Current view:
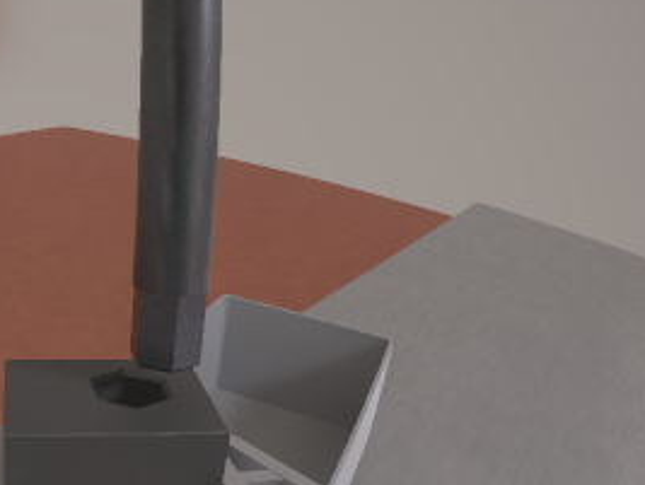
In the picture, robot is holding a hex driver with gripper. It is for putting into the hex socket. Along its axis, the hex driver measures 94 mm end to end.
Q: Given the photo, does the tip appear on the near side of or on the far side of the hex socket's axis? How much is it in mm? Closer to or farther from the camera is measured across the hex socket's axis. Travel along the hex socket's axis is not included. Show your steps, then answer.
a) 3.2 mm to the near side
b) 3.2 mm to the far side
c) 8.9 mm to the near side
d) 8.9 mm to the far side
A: Tip at (164, 361), hex socket at (129, 387)
Gap along the axis ≈ 2.7 mm
Pushed straight in, it lands at (162, 380)
Its miss has a component of 10.3 px to the far side
Scale that way ≈ 3.24 px/mm
Offset = 10.3 / 3.24 = 3.2 mm
=> b
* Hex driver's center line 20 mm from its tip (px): (175, 206)
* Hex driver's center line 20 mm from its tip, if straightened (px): (175, 207)
